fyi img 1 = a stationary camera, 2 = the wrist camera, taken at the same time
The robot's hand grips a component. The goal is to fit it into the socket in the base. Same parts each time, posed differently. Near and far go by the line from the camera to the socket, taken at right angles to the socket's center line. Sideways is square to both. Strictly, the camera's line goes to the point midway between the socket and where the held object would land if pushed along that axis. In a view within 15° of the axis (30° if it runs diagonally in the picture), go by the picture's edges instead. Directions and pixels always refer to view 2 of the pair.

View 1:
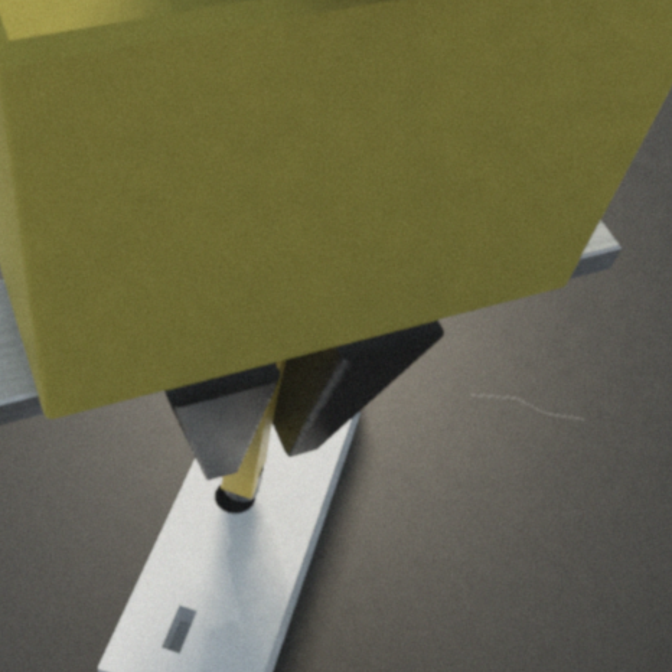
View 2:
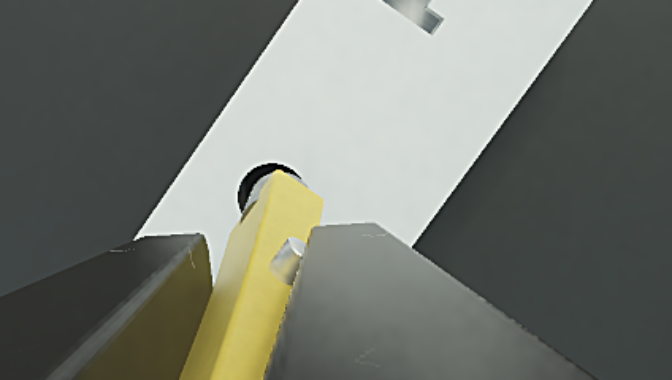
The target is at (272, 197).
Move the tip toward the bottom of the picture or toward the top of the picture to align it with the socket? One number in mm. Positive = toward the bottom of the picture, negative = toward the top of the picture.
0.3
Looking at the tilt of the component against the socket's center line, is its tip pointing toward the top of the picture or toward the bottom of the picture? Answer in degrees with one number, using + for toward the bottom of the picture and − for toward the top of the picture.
-9
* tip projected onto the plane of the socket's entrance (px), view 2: (283, 195)

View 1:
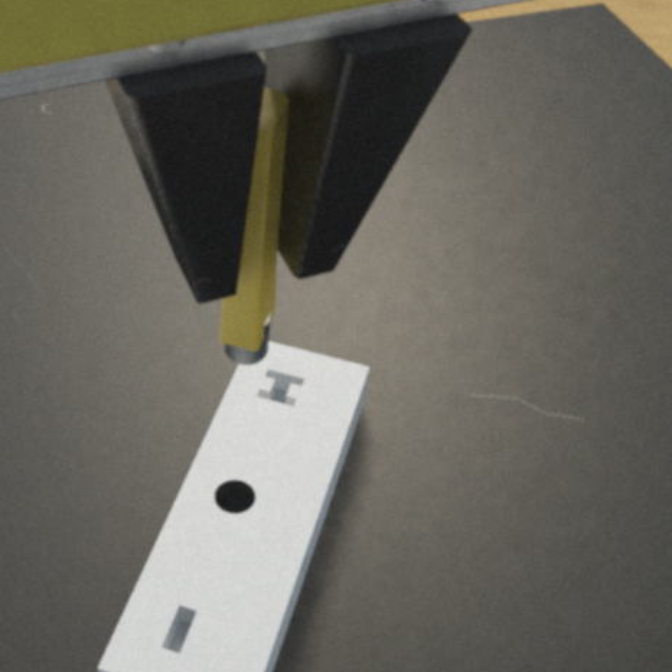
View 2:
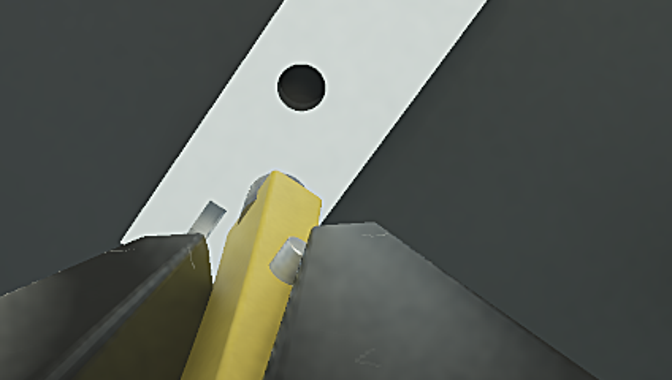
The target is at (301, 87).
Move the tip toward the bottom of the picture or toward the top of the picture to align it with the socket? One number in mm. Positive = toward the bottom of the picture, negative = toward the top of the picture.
-3.6
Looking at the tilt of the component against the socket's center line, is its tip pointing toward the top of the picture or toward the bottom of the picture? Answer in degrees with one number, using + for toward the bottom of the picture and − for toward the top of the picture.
0
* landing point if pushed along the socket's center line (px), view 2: (302, 107)

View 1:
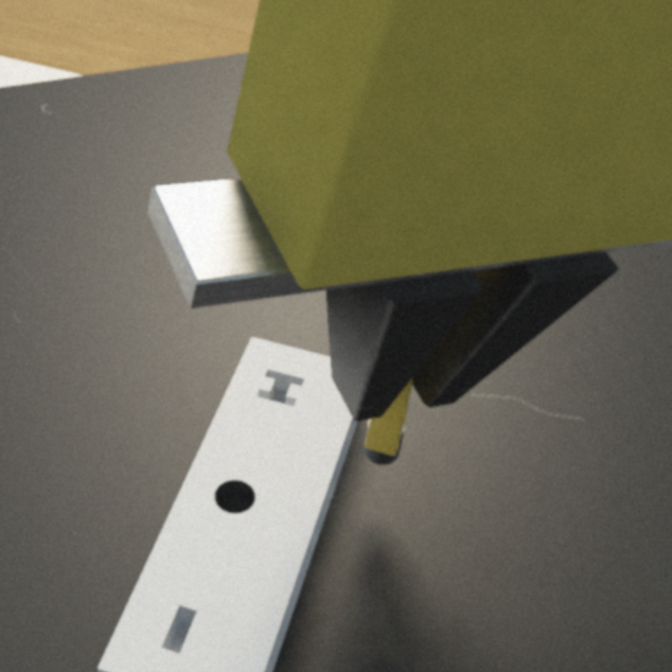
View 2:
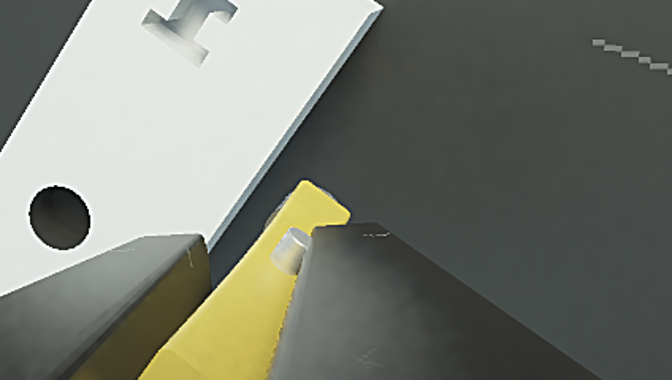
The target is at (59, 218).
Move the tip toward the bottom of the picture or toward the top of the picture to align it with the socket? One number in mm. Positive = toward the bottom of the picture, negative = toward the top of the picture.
2.5
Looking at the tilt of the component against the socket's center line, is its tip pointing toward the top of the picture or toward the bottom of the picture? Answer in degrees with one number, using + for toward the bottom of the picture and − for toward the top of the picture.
2
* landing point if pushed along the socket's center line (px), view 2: (312, 215)

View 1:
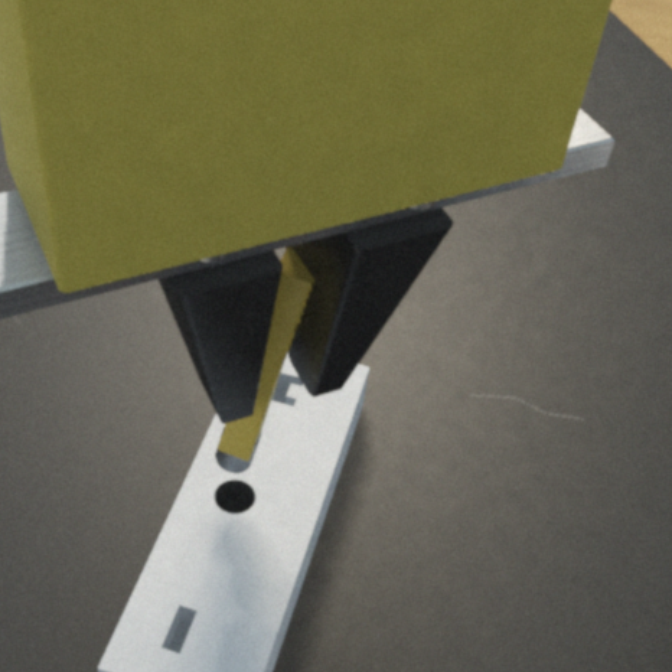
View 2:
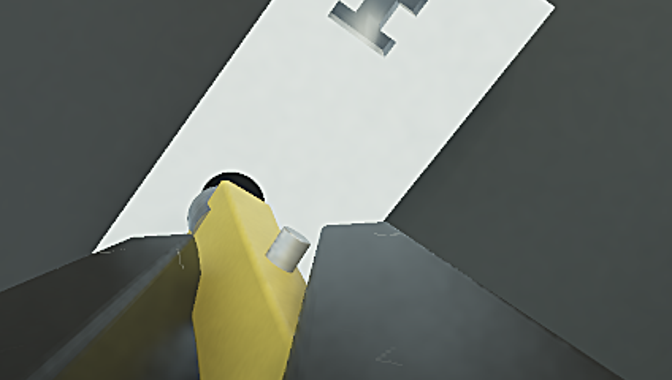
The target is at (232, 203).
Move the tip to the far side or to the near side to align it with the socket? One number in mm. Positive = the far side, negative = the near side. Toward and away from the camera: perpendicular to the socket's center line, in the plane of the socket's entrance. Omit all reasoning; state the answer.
1.8
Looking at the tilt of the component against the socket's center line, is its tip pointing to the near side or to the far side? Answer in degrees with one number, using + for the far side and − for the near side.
10
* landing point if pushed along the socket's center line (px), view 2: (231, 188)

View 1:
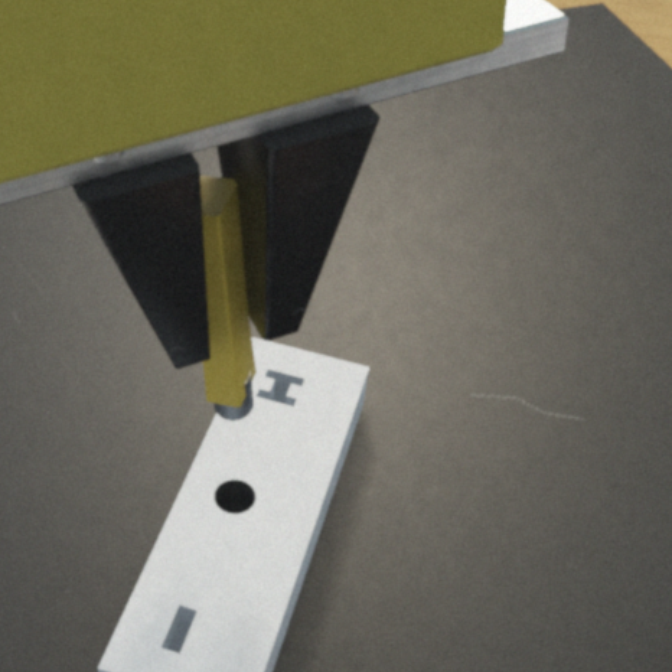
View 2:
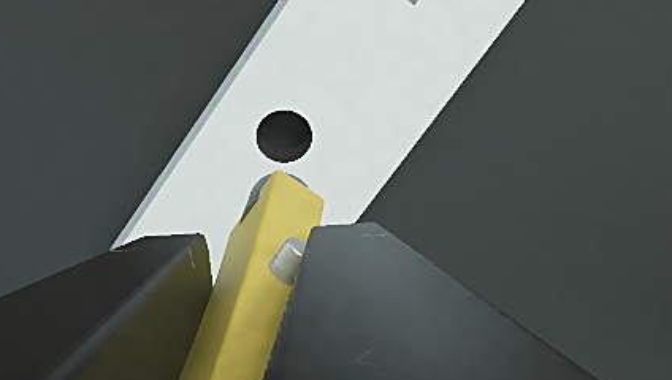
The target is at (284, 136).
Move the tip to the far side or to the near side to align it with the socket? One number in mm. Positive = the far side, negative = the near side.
1.7
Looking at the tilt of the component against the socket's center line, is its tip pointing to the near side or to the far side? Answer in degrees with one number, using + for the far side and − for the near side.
4
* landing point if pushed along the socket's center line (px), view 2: (283, 126)
